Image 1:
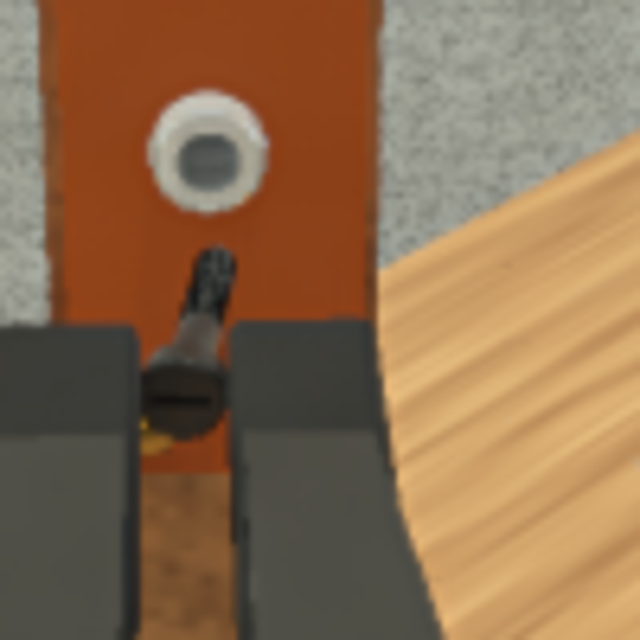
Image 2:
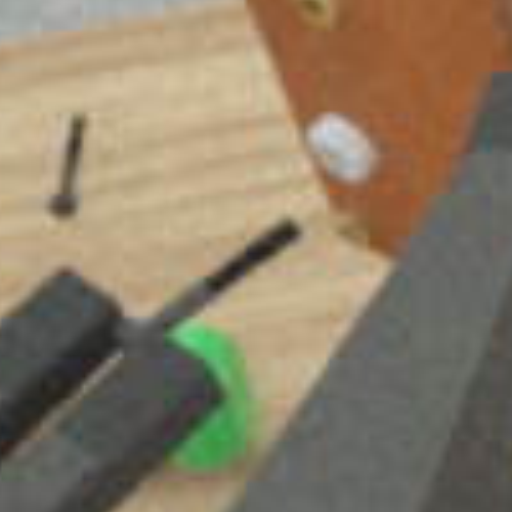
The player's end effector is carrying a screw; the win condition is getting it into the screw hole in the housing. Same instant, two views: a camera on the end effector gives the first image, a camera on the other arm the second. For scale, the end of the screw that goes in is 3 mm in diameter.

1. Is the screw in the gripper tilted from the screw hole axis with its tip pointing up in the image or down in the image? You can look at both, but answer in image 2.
Down

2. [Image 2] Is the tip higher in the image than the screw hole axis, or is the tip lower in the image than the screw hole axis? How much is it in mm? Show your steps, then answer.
Tip at (294, 226), screw hole at (332, 158)
Gap along the axis ≈ 8.0 mm
Pushed straight in, it lands at (342, 180)
Its miss has a component of 23.4 px down in the image
Scale that way ≈ 8.72 px/mm
Offset = 23.4 / 8.72 = 2.7 mm
So: Lower, 2.7 mm

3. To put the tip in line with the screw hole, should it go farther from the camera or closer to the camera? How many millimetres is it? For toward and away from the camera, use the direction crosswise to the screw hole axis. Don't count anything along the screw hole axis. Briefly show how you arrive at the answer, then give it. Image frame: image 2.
Image 2: tip at (294, 226), screw hole at (332, 158)
Image 1: tip at (215, 265), screw hole at (208, 163)
Let g be the gap along the axis, d the offset away from image 2's camera, and s the offset downward in image 2
s ≈ 2.7 mm
In image 2 it looks 8.6 mm out along the axis: 0.95 g + 0.32 d = 8.6
In image 1 it looks 0.2 mm across the axis (right is positive): -0.6 d + 0.8 s = 0.2
Solving: g = 8.0 mm, d = 3.3 mm
So: Closer, 3.3 mm
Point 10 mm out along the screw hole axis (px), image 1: (210, 222)
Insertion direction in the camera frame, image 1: [-0.01, -0.48, 0.88]
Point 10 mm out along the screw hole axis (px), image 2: (270, 216)
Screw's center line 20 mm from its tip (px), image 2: (150, 331)
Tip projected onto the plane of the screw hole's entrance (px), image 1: (214, 217)

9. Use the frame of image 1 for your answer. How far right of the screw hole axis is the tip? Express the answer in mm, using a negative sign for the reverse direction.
0.2
